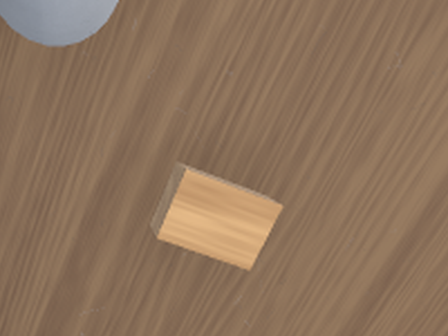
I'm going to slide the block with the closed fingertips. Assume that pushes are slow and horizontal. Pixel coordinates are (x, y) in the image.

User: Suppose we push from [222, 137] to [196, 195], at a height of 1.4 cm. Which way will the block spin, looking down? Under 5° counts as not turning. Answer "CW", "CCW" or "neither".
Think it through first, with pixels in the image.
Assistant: In the image, it goes mostly down.
The center of mass is at [213, 215].
The push's line passes left of the center of mass.
Pushing down, left of the center of mass, turns it counterclockwise.
Answer: CCW
